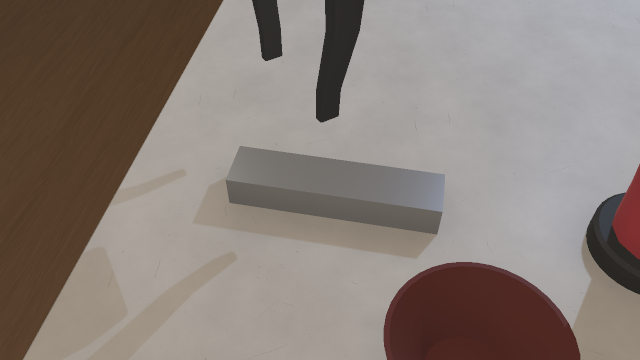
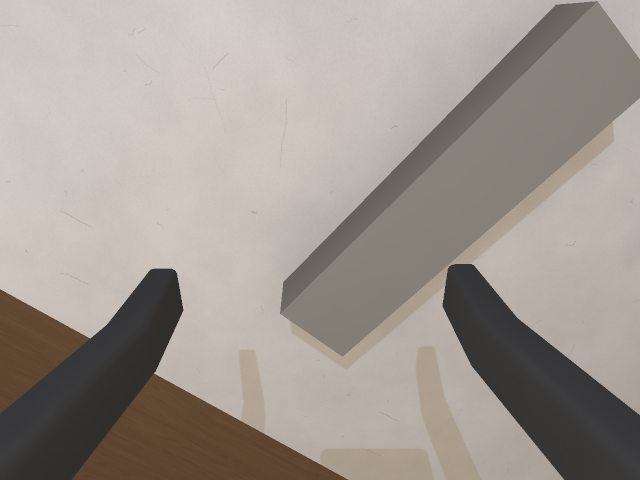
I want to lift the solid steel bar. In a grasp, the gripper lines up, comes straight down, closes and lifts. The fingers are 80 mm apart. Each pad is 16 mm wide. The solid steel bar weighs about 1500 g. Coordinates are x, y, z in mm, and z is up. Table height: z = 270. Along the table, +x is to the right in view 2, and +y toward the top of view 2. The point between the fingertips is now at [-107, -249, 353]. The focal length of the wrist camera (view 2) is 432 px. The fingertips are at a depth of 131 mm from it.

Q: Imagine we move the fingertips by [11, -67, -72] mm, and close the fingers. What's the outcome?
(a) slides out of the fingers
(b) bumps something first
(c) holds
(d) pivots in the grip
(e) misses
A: a
